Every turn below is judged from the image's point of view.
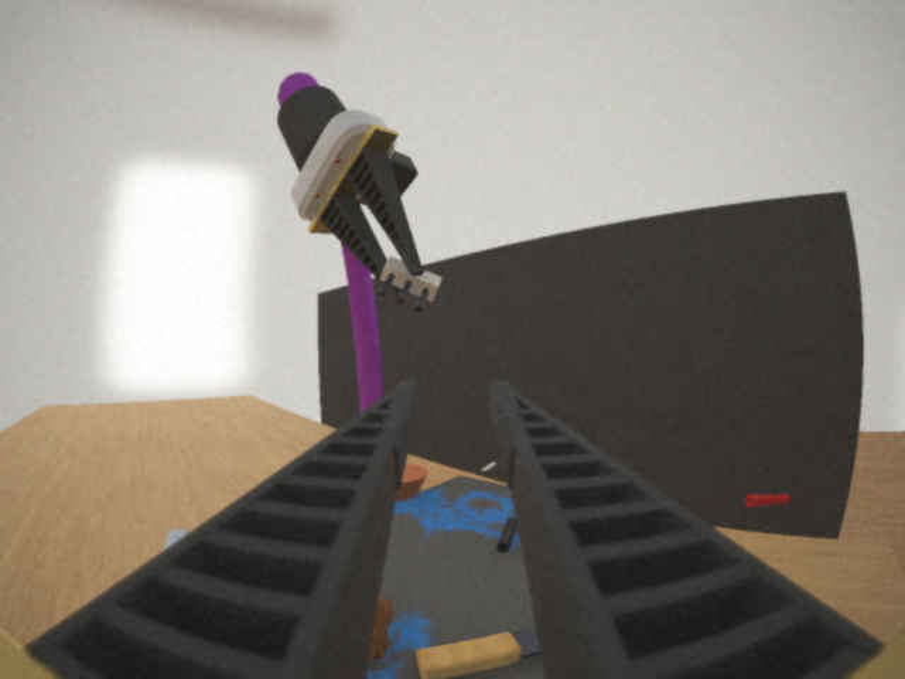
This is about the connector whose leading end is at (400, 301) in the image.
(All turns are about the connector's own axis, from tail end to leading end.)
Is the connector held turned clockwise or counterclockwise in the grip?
Counterclockwise
